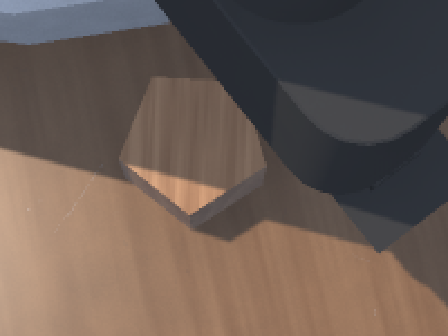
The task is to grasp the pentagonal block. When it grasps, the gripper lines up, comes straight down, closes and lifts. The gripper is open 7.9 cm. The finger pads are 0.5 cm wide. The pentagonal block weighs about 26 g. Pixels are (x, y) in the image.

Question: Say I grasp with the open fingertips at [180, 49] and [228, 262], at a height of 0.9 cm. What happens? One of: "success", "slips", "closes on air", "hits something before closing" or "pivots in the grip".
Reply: success
